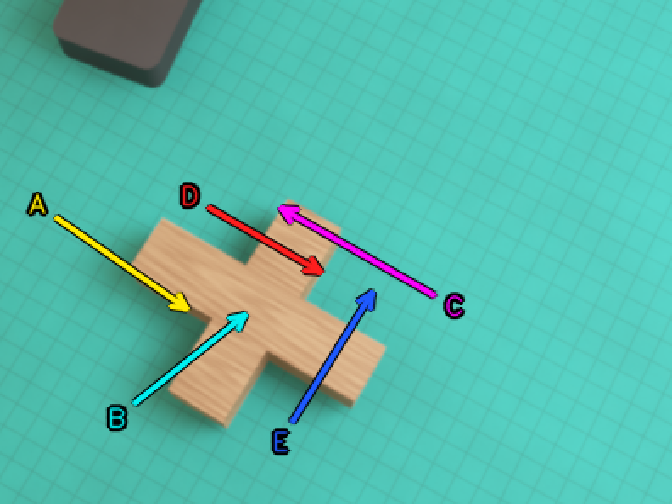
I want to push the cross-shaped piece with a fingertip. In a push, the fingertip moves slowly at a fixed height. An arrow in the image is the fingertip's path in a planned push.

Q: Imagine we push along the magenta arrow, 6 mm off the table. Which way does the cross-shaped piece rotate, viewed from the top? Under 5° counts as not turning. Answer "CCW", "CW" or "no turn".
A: CCW
